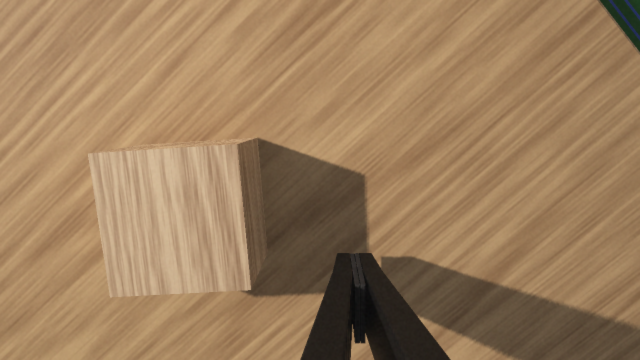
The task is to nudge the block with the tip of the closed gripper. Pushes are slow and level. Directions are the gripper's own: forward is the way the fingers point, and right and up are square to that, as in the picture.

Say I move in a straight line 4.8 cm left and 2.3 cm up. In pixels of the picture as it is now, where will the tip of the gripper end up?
[233, 223]

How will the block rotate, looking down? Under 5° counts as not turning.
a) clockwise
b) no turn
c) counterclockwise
b

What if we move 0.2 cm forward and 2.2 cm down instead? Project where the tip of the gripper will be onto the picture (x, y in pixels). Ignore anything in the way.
[354, 324]
